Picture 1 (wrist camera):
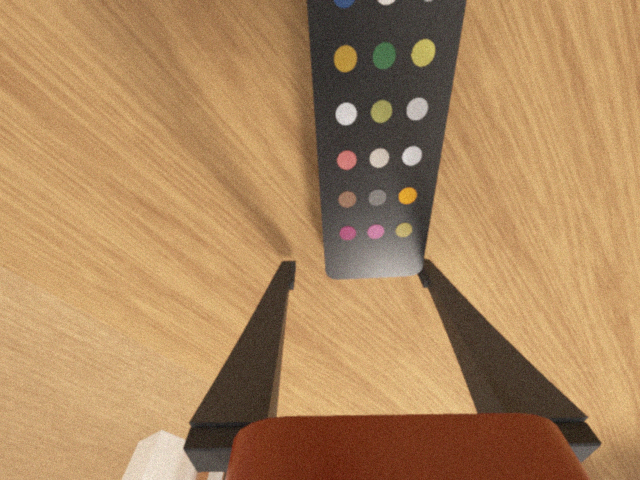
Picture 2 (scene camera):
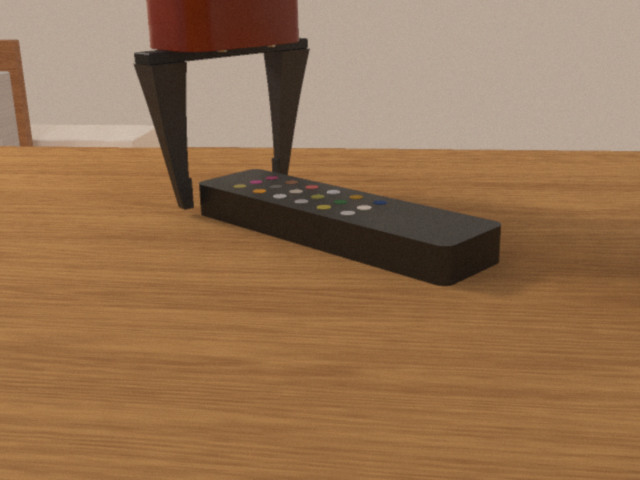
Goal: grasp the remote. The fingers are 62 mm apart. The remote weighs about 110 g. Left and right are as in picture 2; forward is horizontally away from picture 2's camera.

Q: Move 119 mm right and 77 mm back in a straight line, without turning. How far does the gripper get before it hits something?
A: About 6 mm
